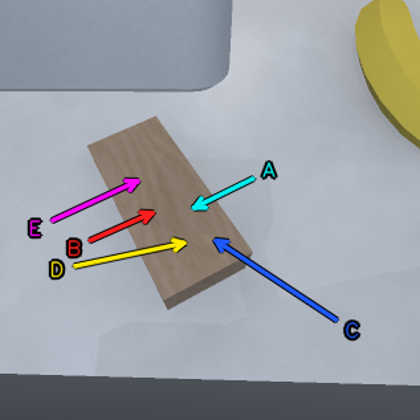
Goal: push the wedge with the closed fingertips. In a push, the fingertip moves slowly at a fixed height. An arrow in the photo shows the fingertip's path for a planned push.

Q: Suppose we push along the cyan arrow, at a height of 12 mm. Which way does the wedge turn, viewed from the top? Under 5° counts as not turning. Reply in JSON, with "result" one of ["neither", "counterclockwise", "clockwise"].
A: {"result": "neither"}
